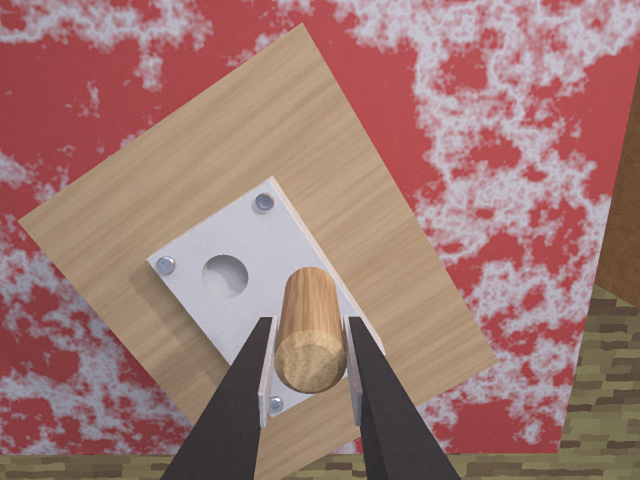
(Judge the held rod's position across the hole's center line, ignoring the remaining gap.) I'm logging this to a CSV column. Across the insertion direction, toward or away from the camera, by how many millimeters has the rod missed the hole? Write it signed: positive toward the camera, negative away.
20

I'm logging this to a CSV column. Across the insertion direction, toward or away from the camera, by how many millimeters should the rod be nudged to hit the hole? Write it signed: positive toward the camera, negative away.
-20

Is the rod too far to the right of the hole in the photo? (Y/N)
Y

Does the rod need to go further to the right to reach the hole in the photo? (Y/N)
N

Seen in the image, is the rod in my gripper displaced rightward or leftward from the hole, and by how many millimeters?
Rightward, 26 mm
